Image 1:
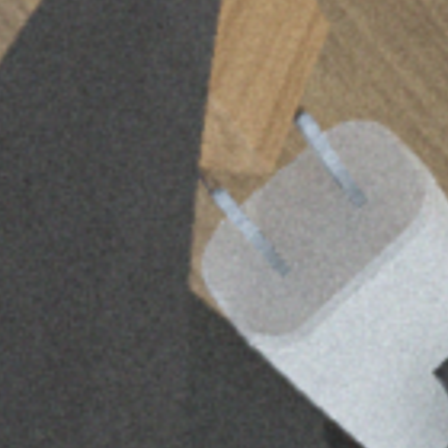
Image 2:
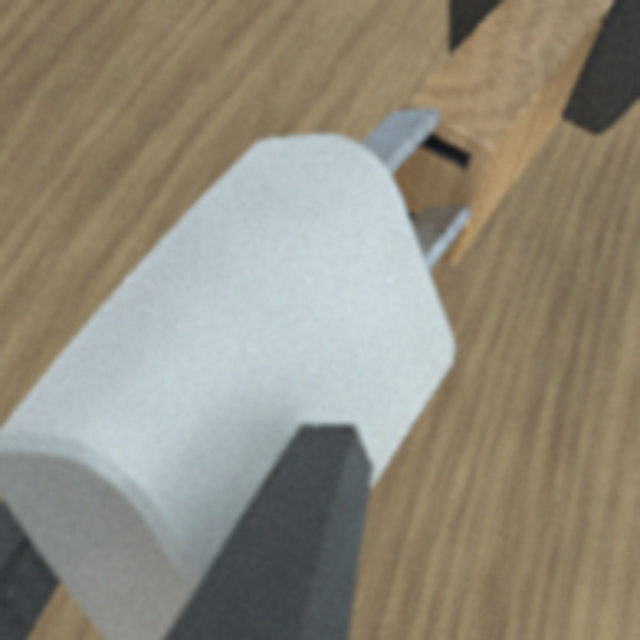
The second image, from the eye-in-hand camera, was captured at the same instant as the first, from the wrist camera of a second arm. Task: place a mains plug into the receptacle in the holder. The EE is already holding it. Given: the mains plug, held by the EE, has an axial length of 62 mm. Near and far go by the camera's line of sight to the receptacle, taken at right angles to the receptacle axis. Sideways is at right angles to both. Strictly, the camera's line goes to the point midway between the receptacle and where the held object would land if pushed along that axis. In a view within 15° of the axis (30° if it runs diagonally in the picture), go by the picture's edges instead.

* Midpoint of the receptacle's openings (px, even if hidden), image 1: (258, 94)
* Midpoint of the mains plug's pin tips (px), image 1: (246, 137)
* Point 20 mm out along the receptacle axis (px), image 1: (331, 193)
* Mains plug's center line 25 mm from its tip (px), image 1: (333, 251)
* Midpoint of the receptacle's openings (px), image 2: (429, 188)
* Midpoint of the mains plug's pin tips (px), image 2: (433, 162)
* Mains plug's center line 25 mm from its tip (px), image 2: (318, 298)
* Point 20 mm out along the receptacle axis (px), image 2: (348, 295)
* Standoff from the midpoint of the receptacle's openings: 0.12 cm
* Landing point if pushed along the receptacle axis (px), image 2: (438, 157)
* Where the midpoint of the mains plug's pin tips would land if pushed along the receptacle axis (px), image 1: (241, 131)

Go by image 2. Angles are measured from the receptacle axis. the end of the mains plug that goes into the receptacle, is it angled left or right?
right

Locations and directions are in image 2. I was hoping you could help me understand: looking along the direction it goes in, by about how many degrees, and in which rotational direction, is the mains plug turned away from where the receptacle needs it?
35° counterclockwise

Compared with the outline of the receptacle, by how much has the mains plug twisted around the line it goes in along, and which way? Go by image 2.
Anticlockwise, 35°.

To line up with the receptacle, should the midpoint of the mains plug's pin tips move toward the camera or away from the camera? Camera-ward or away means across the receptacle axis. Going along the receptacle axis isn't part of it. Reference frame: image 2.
Away

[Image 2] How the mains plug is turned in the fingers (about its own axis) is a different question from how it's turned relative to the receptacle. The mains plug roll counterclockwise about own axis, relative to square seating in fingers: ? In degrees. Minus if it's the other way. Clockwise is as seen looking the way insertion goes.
0
